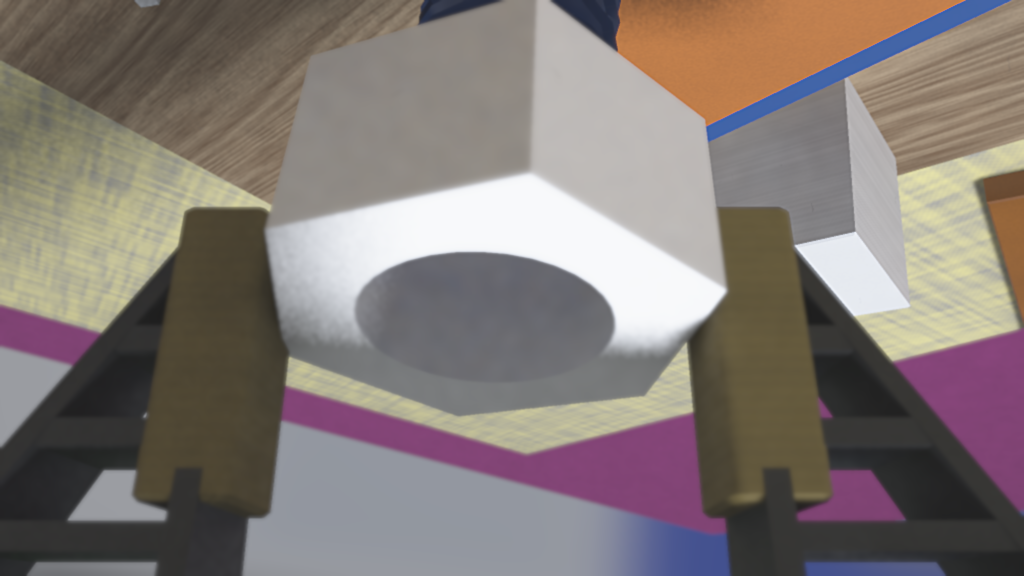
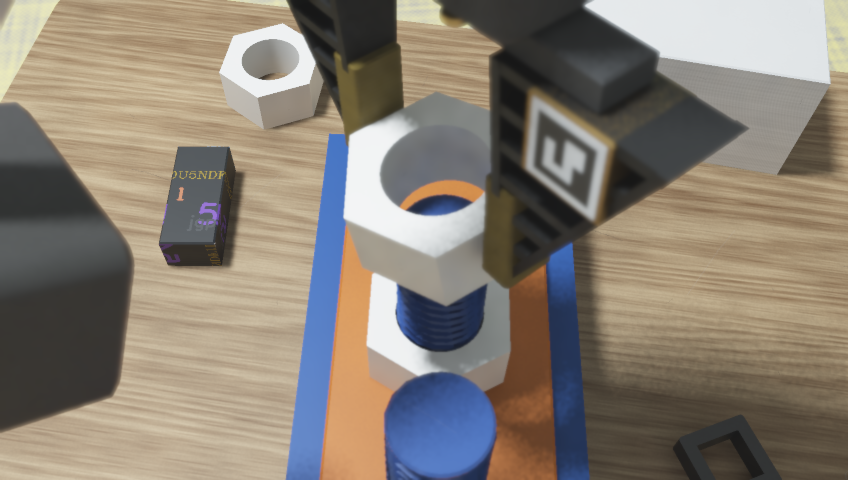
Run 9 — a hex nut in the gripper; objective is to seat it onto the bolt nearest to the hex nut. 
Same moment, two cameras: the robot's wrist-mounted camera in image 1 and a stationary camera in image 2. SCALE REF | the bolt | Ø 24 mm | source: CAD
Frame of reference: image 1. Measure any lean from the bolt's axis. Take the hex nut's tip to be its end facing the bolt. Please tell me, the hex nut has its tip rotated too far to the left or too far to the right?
Too far to the left.

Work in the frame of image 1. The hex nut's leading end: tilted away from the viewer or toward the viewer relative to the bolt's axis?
Away

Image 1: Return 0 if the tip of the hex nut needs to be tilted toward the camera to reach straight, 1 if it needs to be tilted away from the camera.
0

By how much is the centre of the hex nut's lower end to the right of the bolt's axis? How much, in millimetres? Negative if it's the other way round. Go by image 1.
0
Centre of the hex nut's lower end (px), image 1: [496, 162]
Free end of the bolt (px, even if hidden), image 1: [501, 134]
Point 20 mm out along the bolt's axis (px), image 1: [473, 297]
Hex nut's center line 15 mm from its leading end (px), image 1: [488, 278]
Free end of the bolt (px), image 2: [445, 231]
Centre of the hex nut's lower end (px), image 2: [446, 222]
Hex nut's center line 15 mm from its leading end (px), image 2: [438, 184]
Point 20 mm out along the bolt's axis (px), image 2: [449, 180]
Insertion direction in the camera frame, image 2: [-0.02, 0.55, 0.83]
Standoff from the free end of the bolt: 4 mm
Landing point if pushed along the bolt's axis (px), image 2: [445, 231]
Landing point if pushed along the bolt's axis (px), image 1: [500, 134]
